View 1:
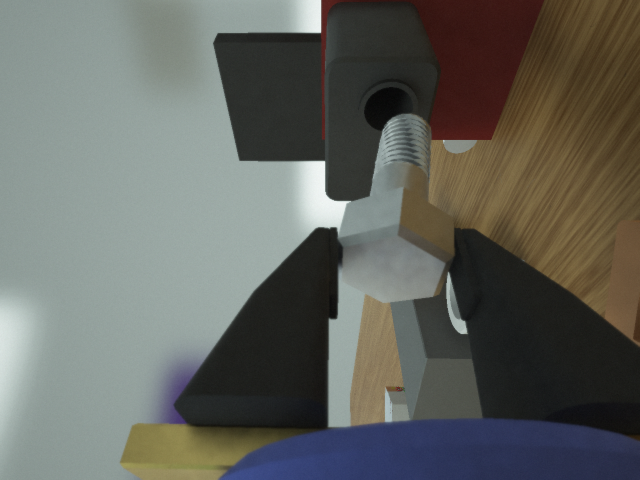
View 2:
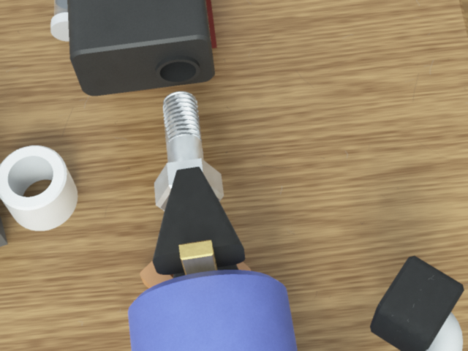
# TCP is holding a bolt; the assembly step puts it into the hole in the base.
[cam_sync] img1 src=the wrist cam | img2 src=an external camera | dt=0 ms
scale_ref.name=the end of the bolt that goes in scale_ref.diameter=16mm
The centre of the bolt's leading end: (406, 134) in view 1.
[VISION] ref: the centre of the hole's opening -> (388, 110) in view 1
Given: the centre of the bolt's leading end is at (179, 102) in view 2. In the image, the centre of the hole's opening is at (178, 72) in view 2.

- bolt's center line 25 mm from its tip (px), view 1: (400, 183)
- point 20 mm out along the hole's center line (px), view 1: (394, 144)
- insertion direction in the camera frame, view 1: [0.03, -0.75, 0.66]
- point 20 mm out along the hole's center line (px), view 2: (182, 109)
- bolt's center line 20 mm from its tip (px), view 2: (183, 135)
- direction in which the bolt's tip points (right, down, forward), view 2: [-0.11, -0.79, 0.60]
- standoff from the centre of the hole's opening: 1.32 cm
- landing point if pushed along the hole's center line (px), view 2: (177, 77)
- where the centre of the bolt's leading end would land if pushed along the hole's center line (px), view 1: (401, 112)
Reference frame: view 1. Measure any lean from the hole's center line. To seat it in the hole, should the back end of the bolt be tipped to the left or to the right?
right
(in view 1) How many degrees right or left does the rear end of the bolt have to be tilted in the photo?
10° right.
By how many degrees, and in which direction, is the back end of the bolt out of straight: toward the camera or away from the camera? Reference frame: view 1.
4°, toward the camera
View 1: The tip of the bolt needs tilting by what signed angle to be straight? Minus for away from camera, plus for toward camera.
+4°
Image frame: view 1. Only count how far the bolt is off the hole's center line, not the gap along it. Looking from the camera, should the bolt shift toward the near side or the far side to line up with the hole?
Near side
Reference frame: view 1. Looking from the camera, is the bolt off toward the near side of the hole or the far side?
Far side
